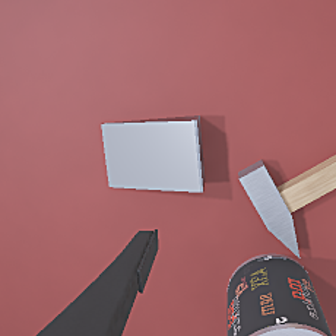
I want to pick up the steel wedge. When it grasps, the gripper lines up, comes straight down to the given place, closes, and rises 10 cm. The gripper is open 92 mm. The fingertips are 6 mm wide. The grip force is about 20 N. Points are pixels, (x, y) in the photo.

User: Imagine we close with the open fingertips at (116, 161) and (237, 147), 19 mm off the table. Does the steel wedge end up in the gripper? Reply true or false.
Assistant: false
